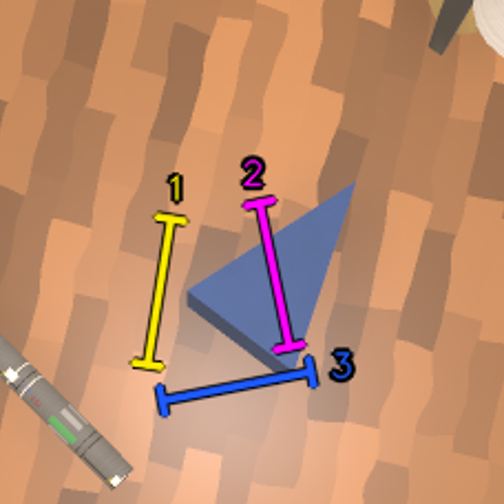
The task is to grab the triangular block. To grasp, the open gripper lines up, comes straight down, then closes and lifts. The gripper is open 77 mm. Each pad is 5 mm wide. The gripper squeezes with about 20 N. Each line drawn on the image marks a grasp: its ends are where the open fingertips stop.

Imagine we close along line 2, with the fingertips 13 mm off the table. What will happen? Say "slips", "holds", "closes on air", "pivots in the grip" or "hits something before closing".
hits something before closing
